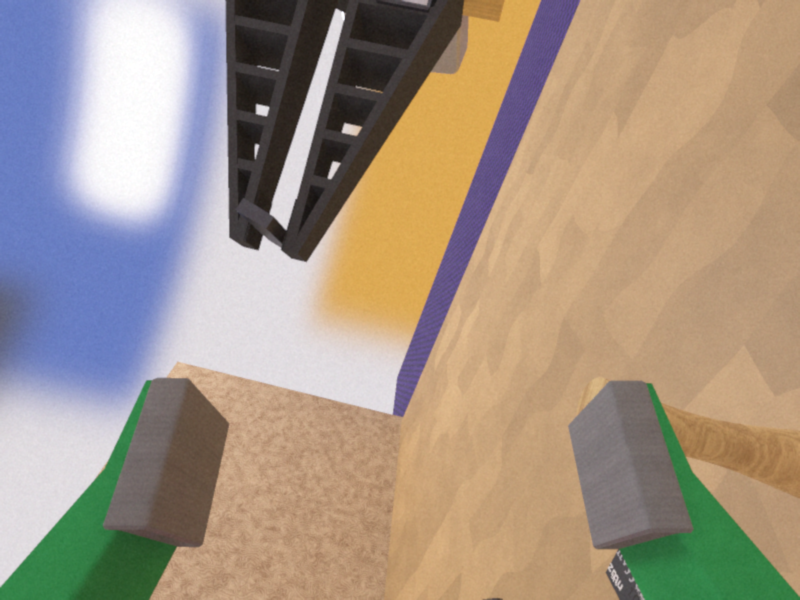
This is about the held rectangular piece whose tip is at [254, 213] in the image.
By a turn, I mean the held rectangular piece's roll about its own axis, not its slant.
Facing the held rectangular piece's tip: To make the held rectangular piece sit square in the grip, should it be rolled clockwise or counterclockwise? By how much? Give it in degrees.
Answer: counterclockwise, 18 degrees
